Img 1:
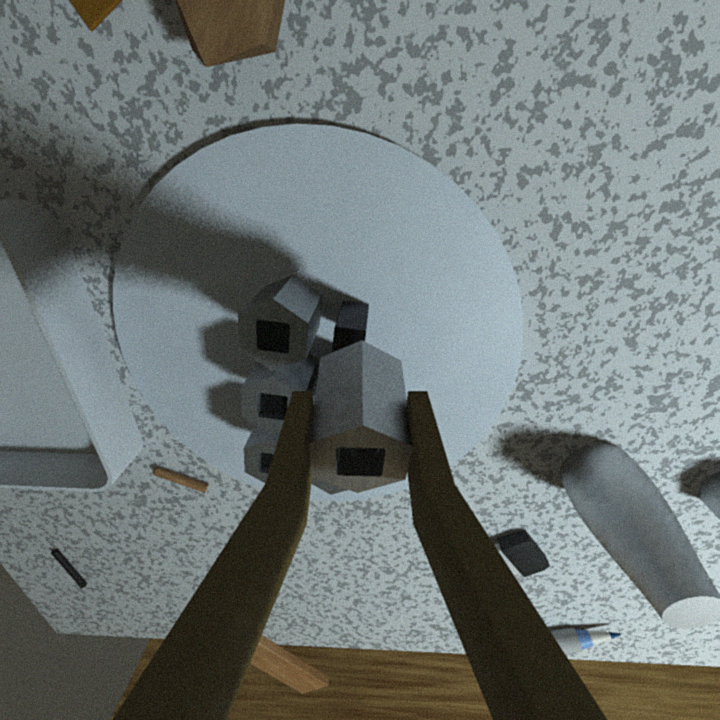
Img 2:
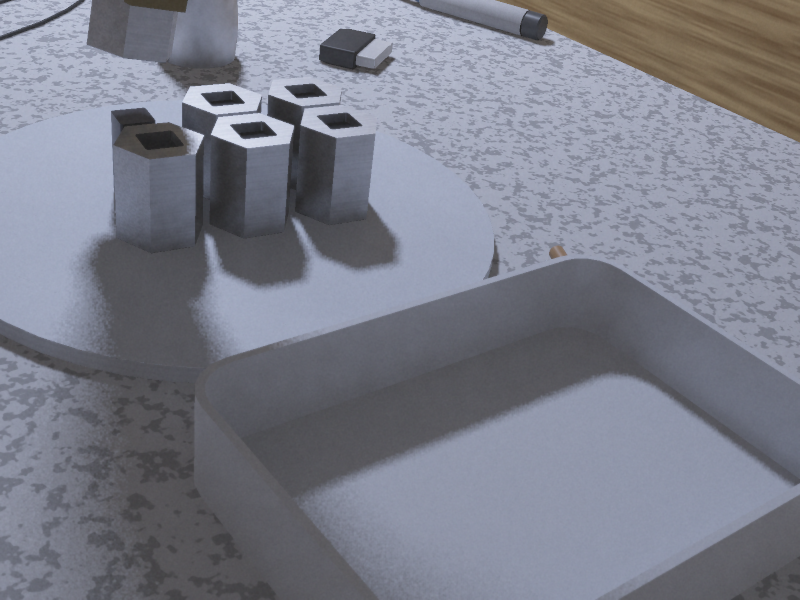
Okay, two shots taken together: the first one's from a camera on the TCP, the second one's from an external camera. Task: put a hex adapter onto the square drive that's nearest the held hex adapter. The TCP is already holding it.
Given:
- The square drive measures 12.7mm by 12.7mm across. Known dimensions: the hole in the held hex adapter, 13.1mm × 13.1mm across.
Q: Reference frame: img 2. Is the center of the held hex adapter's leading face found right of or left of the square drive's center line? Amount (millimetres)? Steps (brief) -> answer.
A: Leading end at [129, 50], square drive at [133, 115]
Gap along the axis ≈ 21.9 mm
Pushed straight on, it lands at [131, 109]
Its miss has a component of 1.4 px left
Scale that way ≈ 2.89 px/mm
Offset = 1.4 / 2.89 = 0.5 mm
Answer: 0.5 mm left
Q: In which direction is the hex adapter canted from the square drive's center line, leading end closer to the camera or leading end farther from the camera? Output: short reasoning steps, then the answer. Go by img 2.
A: If it were straight, the hex adapter would be seen about 70° from end-on
It's seen about 78° from end-on
Its back end leans 78 - 70 = 8° farther from the camera, so its leading end points closer to the camera
Answer: Closer
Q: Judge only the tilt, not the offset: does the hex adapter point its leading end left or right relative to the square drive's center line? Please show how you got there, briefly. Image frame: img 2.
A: Leading end at [129, 50]
10 mm back along its center line: [134, 21]
If it were straight, that would be at [129, 21]
The difference has a component of 4.9 px right
At about 3.0 px/mm, that's 4.9 / 3.0 = 1.6 mm
Its back end leans asin(1.6 / 10) = 9° that way, so its leading end points left
Answer: Left
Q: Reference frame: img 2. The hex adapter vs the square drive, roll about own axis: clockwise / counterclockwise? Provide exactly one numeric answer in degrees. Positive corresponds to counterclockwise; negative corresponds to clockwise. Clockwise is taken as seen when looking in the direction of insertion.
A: +4
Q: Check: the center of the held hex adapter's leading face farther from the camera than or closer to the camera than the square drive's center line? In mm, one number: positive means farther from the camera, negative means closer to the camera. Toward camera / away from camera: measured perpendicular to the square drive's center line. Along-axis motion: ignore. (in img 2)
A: +6.1
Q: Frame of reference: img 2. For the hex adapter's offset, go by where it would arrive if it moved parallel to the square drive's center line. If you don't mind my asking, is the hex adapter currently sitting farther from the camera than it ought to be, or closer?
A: farther
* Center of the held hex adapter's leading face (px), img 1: [359, 375]
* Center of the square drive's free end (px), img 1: [348, 343]
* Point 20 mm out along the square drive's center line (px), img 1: [343, 367]
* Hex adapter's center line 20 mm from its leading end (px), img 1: [359, 420]
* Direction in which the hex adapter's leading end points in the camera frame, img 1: [0.00, -0.64, 0.77]
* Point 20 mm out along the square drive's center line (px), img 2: [131, 61]
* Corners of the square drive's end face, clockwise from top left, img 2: [110, 110], [145, 107], [156, 121], [120, 124]
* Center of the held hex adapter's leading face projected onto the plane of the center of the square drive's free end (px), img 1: [363, 347]
